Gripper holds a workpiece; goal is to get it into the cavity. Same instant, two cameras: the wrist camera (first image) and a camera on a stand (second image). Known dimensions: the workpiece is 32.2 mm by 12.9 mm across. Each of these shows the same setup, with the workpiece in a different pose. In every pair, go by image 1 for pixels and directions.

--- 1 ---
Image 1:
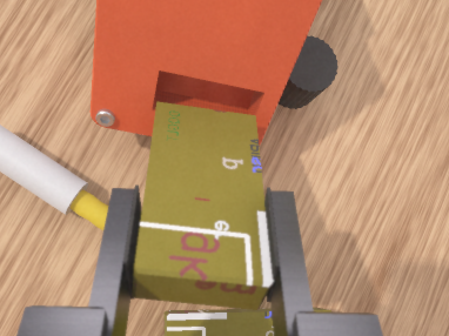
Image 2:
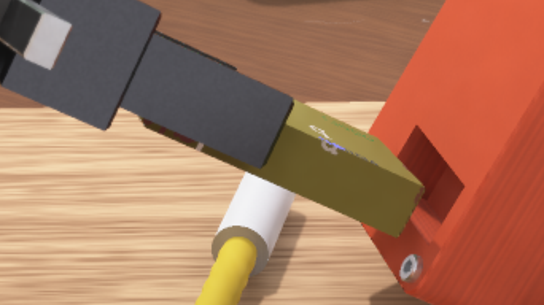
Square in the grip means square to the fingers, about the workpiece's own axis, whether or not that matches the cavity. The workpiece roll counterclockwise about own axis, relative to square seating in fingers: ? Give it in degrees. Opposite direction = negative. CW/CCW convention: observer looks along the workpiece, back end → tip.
-9
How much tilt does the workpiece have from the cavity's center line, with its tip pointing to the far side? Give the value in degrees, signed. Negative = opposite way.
0
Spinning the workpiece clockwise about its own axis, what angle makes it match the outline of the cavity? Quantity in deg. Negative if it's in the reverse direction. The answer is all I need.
4
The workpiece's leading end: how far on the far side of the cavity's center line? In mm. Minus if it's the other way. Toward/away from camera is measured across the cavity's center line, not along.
4
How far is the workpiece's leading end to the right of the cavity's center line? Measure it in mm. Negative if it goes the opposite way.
-1
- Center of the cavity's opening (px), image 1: (207, 101)
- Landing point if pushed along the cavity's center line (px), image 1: (203, 111)
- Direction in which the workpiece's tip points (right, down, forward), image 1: [0.02, -0.75, 0.66]

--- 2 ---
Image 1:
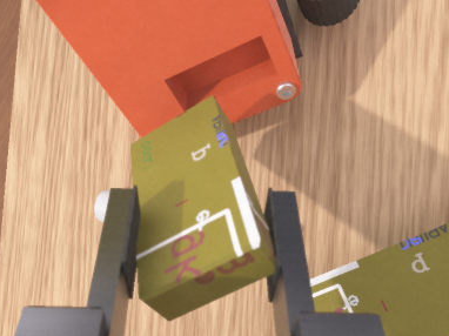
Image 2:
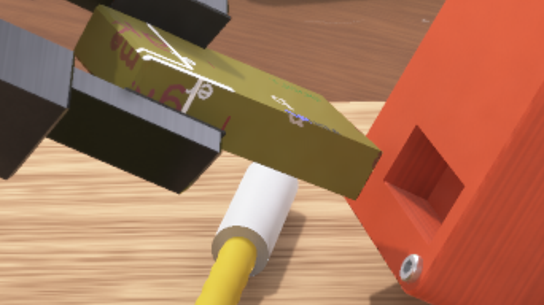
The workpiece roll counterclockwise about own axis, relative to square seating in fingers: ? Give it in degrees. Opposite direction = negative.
31
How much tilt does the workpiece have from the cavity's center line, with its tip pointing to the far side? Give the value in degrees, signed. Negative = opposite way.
5
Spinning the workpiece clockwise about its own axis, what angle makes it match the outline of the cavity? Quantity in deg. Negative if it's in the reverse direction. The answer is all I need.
3
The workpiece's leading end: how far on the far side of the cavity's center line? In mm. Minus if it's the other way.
13
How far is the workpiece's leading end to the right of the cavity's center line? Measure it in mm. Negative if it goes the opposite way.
-13
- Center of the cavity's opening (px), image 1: (220, 77)
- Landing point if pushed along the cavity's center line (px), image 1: (182, 108)
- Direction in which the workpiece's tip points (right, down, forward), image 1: [-0.13, -0.69, 0.72]

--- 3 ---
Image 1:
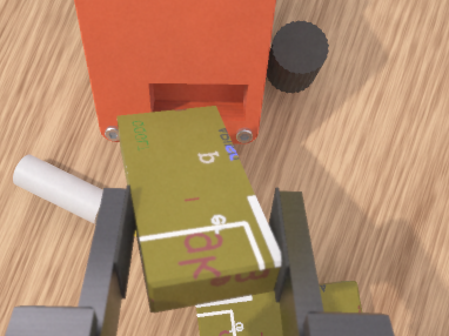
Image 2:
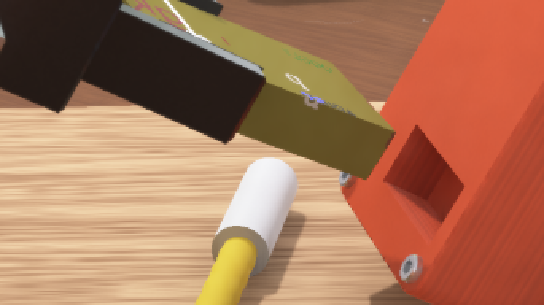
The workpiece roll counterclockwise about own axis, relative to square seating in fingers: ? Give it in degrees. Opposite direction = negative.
-2
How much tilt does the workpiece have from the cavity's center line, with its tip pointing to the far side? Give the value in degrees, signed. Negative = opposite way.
2
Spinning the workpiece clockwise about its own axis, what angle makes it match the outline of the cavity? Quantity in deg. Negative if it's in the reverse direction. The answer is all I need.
-2
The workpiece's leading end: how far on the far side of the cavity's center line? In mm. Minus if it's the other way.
-3
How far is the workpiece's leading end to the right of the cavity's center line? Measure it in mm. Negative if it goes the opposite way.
-10
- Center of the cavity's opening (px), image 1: (198, 102)
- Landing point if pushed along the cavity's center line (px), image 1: (170, 93)
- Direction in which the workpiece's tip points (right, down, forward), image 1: [-0.22, -0.73, 0.65]

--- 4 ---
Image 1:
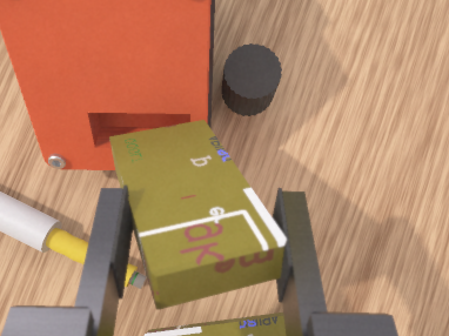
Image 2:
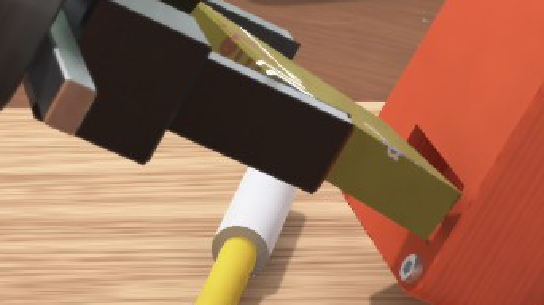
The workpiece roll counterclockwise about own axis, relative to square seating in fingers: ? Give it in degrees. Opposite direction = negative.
3
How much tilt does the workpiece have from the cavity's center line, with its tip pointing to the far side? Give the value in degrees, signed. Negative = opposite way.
14
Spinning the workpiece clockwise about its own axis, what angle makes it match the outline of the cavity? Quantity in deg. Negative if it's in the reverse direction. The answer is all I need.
1
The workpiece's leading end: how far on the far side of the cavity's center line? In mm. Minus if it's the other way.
-2
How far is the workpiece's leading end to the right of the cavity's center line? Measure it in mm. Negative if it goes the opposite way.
7
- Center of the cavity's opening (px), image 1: (140, 131)
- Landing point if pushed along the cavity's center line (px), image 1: (160, 130)
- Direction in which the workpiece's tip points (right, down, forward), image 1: [-0.28, -0.60, 0.75]

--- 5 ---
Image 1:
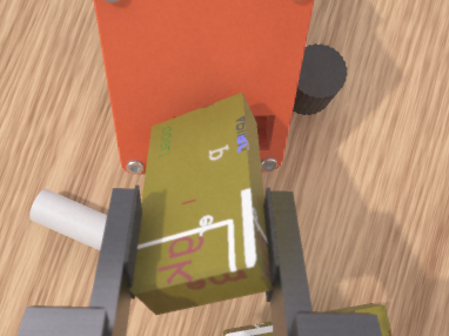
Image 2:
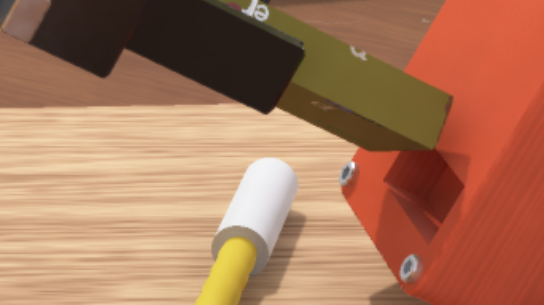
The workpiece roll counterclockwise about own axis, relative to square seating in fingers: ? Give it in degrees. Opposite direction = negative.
25
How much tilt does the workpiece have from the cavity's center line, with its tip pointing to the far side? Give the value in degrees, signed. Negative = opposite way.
0
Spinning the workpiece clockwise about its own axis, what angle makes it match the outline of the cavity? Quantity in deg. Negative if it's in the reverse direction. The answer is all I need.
25
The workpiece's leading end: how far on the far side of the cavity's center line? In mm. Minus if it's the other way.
-10
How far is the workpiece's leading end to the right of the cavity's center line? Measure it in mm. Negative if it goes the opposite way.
-6
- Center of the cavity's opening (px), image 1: (223, 134)
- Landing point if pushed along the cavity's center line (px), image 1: (203, 112)
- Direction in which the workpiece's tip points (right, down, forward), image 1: [0.02, -0.75, 0.66]
